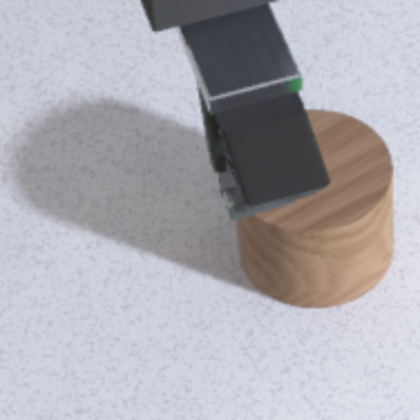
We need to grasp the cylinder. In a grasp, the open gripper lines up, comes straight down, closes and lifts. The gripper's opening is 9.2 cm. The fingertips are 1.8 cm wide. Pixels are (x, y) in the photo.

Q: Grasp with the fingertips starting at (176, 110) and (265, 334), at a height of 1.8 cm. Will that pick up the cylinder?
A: No
